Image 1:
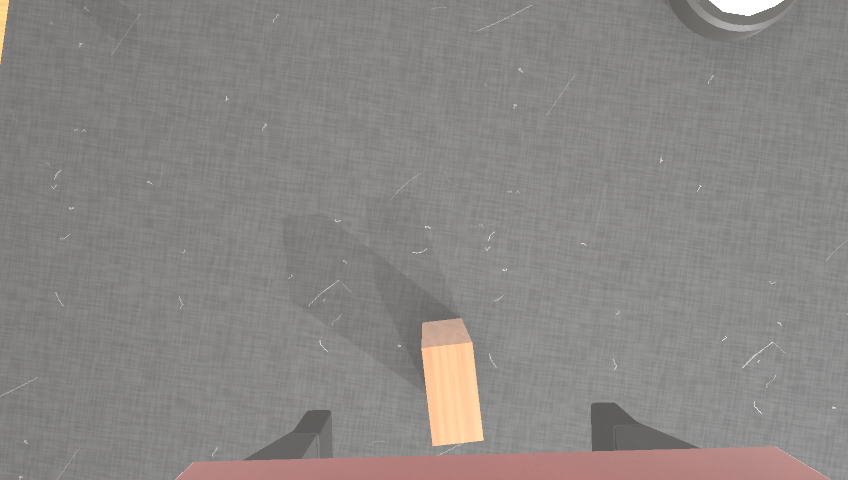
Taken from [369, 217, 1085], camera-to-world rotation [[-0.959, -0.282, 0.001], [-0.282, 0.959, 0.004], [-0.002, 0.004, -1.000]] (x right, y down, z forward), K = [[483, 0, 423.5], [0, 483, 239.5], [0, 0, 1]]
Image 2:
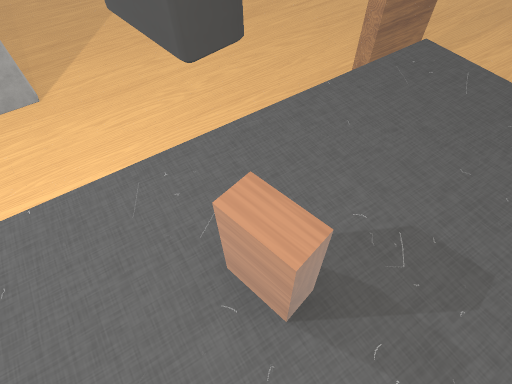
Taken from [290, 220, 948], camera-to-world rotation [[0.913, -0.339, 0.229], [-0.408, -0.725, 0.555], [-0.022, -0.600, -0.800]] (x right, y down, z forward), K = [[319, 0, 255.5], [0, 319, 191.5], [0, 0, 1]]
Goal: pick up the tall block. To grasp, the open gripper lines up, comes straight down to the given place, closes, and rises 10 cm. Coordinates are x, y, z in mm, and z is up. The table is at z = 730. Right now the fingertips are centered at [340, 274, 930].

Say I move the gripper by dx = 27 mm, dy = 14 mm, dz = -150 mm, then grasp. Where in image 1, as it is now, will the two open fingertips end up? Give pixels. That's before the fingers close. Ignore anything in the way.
[330, 349] and [461, 345]

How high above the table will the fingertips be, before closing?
49 mm

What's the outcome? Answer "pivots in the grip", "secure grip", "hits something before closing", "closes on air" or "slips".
hits something before closing

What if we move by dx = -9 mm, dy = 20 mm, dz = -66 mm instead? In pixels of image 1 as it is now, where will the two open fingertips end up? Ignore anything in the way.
[366, 426] and [547, 421]

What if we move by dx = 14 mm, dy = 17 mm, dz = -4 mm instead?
[281, 470] and [532, 463]

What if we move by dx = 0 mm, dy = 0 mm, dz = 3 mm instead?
[330, 441] and [593, 434]
